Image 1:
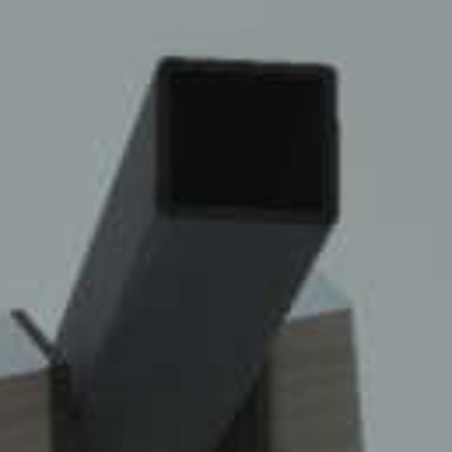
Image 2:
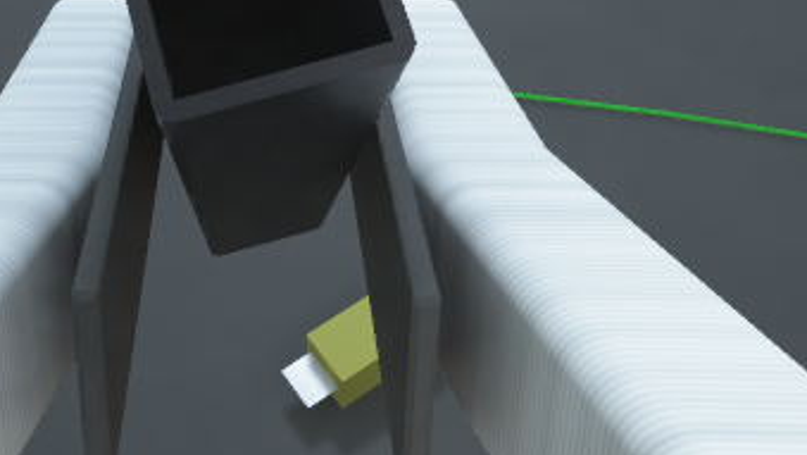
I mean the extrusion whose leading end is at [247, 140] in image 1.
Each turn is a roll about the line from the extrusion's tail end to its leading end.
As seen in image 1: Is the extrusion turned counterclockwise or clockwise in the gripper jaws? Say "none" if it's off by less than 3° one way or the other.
Clockwise
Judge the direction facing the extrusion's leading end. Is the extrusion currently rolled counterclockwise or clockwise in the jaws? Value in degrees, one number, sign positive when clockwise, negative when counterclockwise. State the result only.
15.7
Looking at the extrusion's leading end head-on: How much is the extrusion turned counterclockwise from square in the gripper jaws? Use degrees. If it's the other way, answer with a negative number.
-15.7
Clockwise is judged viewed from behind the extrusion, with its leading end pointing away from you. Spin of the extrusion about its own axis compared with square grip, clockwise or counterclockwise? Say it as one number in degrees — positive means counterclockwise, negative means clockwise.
15.7
